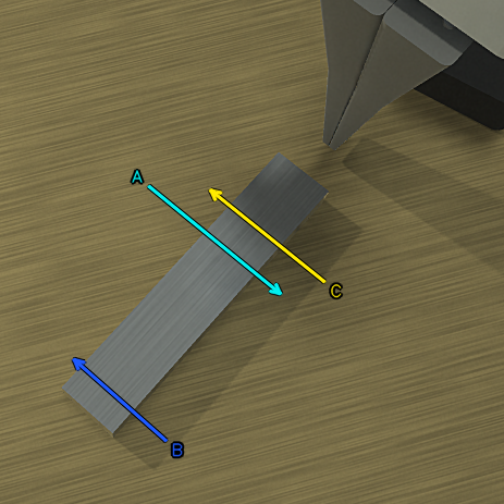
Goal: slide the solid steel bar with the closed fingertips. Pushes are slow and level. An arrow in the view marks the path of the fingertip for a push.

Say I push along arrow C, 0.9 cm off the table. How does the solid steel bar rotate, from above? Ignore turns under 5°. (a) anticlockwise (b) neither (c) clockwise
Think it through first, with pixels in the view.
The push goes from (324, 281) to (211, 190).
In the view, it goes mostly left.
The center of mass is at (197, 291).
The push's line passes above the center of mass.
Pushing left, above the center of mass, turns it counterclockwise.
Answer: a
